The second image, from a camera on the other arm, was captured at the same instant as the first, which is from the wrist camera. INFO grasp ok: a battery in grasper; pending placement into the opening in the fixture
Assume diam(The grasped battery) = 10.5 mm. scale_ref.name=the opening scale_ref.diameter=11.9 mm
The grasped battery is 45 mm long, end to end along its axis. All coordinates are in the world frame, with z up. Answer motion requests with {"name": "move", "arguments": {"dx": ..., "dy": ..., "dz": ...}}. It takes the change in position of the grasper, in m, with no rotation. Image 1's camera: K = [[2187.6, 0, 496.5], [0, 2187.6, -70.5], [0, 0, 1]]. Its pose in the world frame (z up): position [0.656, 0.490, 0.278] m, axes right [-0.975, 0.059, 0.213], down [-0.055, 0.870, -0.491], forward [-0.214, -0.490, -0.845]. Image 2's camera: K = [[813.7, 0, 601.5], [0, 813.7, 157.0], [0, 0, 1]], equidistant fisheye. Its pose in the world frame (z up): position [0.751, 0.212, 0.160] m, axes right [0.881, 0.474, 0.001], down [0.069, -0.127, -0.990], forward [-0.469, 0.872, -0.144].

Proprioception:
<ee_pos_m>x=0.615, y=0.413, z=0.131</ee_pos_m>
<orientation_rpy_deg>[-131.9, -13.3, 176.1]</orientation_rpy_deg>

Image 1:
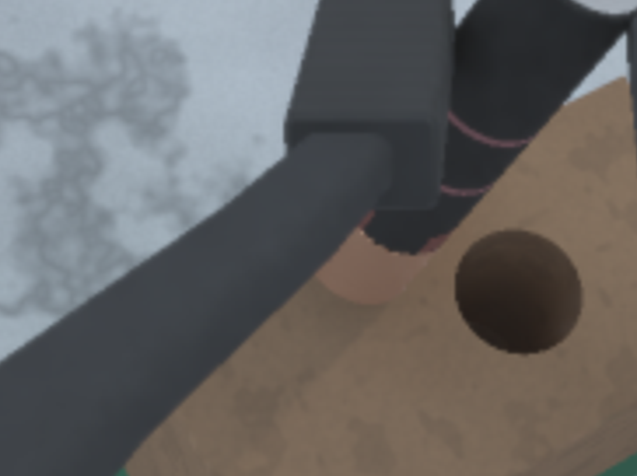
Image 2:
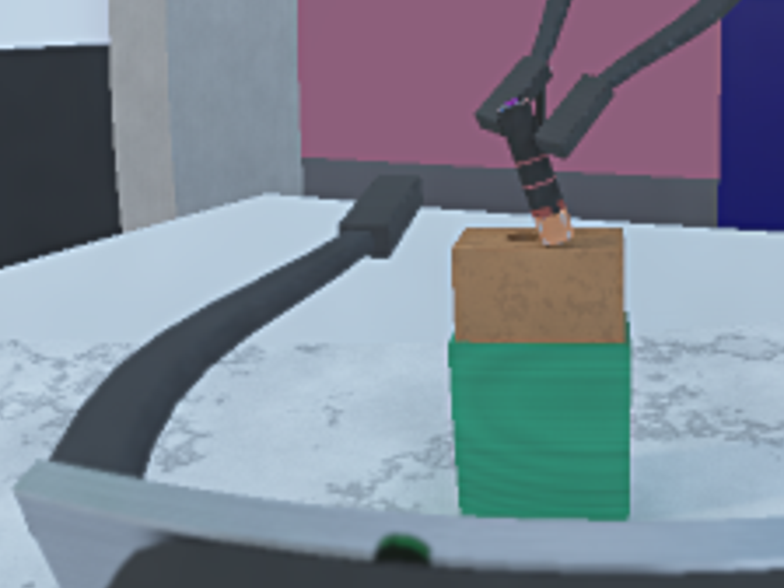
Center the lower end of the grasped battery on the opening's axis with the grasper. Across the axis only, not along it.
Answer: {"name": "move", "arguments": {"dx": -0.015, "dy": 0.003, "dz": 0.000}}
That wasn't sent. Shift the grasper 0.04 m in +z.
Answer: {"name": "move", "arguments": {"dx": 0.000, "dy": 0.000, "dz": 0.040}}
